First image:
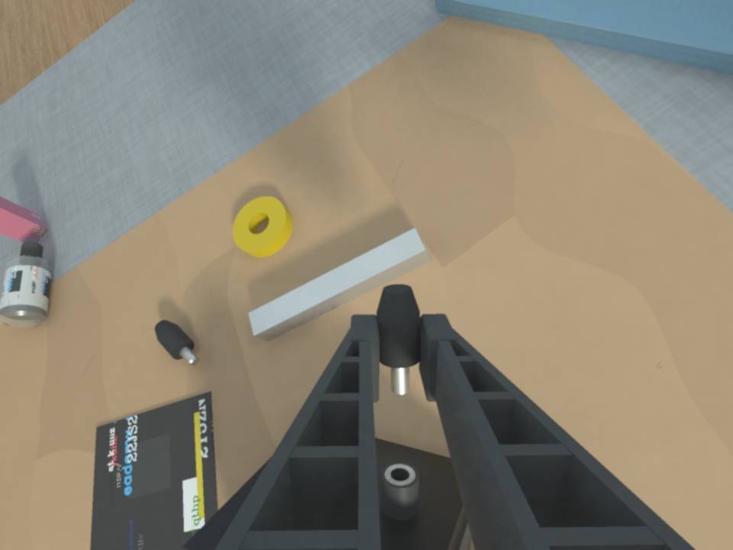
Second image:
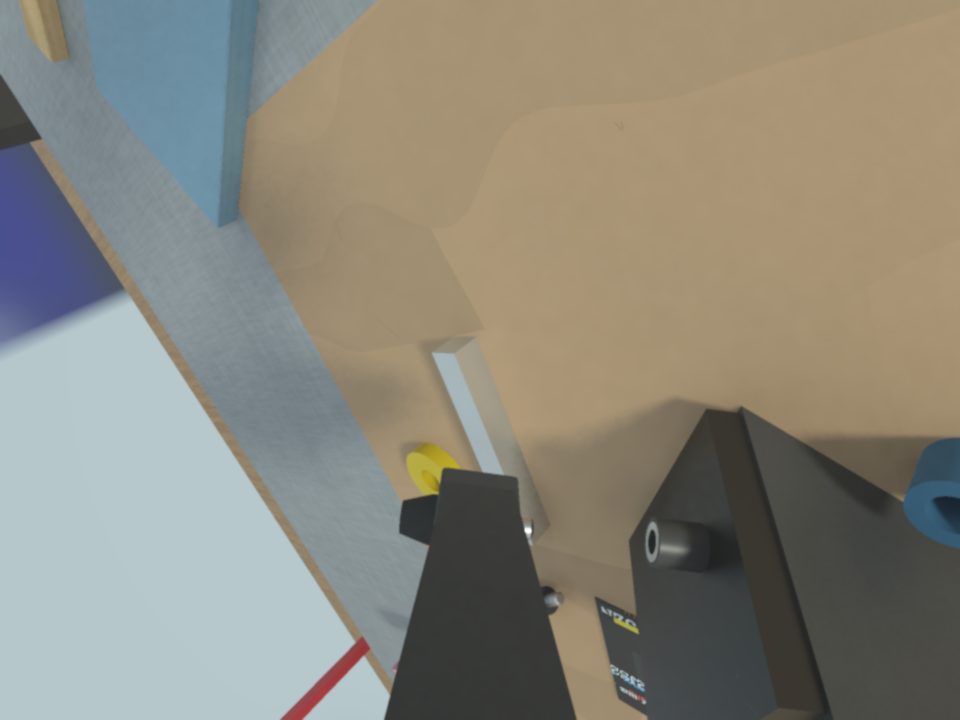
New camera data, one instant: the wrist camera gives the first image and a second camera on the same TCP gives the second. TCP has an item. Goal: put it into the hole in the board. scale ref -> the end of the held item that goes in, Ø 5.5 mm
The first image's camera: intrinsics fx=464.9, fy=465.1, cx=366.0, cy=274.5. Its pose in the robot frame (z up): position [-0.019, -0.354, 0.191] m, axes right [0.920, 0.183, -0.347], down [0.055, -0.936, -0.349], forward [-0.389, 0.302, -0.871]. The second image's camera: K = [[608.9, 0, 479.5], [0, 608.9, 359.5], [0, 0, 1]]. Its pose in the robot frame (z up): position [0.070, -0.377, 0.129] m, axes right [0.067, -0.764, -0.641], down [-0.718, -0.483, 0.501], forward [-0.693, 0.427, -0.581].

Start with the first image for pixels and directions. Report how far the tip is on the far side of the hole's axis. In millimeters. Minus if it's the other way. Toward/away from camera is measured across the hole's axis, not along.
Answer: -0.7
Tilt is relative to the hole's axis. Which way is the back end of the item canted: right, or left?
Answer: It's canted left.
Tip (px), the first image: (400, 392)
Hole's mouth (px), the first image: (399, 474)
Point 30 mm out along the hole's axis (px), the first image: (400, 389)
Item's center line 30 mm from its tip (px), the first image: (397, 296)
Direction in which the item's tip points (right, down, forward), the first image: [0.05, 0.96, 0.28]
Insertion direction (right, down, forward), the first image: [0.02, 0.96, 0.28]
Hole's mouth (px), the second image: (652, 541)
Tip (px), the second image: (533, 528)
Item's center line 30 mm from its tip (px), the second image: (410, 517)
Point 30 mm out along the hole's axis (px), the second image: (531, 527)
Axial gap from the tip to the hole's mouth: 29.7 mm
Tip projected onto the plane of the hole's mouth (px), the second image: (652, 543)
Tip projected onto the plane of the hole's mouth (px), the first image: (400, 476)
